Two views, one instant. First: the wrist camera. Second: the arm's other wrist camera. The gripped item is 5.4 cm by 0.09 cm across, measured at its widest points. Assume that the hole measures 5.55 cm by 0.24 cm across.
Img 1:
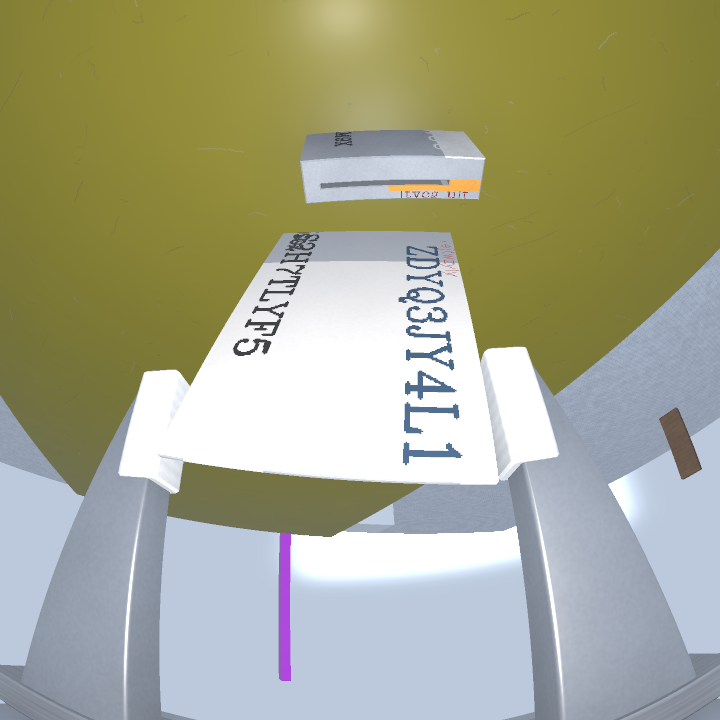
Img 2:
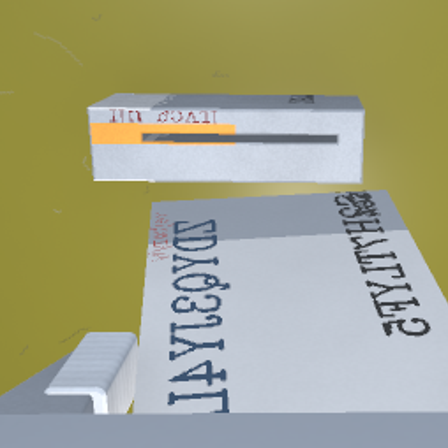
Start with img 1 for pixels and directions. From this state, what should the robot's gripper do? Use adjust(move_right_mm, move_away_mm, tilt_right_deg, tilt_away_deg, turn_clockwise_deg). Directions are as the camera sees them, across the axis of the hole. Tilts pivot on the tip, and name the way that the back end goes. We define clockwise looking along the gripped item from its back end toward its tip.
adjust(10.2, 7.0, 6, 11, 1)
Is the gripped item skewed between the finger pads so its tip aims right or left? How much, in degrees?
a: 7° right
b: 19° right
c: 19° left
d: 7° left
a
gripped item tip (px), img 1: (365, 232)
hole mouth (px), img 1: (385, 183)
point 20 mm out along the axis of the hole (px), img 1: (390, 205)
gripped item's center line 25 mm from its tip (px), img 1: (356, 268)
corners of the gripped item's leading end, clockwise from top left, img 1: (287, 232), (446, 232), (445, 234), (288, 235)
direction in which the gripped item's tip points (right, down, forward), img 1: [0.10, -0.67, 0.74]
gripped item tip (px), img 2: (270, 197)
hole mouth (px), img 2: (239, 138)
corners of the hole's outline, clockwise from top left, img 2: (141, 133), (337, 135), (337, 143), (142, 141)
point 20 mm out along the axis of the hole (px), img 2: (233, 151)
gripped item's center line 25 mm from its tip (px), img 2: (281, 246)
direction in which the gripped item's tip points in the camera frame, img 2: [-0.12, -0.52, 0.85]
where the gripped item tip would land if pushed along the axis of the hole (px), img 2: (278, 159)
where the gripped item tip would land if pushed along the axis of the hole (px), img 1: (359, 172)
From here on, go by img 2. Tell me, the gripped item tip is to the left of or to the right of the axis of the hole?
right
